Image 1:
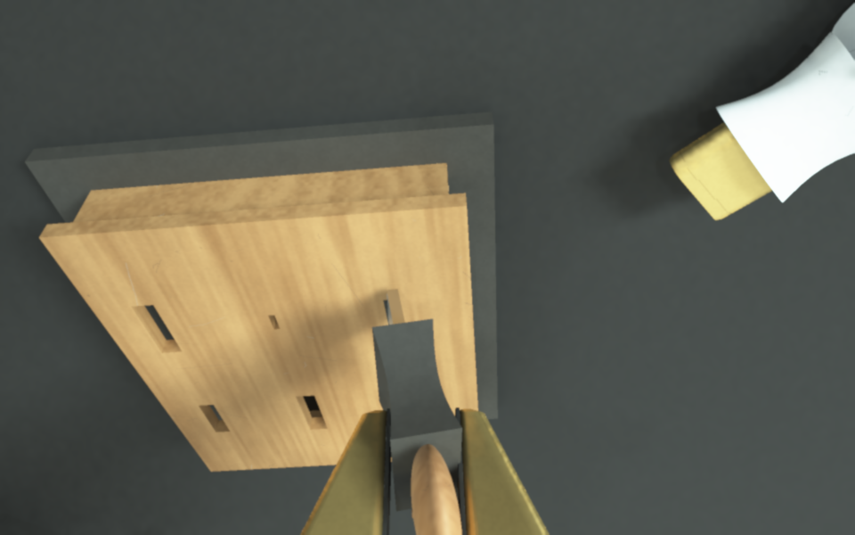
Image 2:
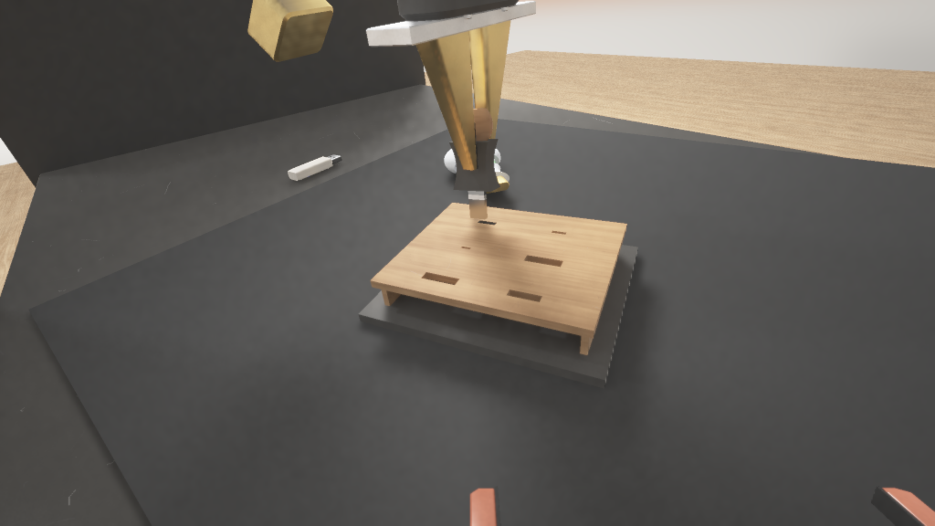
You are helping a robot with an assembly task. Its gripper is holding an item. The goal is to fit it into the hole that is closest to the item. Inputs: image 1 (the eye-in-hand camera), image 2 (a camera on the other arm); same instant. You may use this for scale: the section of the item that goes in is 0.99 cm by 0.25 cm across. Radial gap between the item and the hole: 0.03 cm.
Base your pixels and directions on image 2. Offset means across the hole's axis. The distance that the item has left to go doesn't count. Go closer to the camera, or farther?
Closer.

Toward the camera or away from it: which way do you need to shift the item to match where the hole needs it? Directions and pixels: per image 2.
Toward

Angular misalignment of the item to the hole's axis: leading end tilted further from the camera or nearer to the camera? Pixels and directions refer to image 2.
Nearer

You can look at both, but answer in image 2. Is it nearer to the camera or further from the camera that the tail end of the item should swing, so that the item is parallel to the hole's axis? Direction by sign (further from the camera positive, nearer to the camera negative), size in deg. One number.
-11

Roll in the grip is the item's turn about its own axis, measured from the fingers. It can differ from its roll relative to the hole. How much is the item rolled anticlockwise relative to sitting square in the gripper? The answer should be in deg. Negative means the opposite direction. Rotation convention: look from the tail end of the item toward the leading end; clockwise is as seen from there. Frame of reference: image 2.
0
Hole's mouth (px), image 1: (392, 314)
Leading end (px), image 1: (392, 304)
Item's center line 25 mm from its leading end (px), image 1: (411, 393)
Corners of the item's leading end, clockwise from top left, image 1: (386, 290), (397, 288), (399, 318), (388, 320)
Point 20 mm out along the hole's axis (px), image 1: (390, 387)
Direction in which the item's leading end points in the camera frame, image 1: [-0.19, -0.65, 0.74]
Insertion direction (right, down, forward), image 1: [-0.02, -0.72, 0.69]
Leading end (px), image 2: (478, 218)
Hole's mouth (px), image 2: (487, 222)
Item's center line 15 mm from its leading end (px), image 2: (477, 191)
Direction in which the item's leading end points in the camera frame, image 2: [0.08, 0.92, 0.38]
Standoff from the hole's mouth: 2 mm
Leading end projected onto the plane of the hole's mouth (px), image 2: (479, 220)
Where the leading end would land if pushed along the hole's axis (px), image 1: (393, 299)
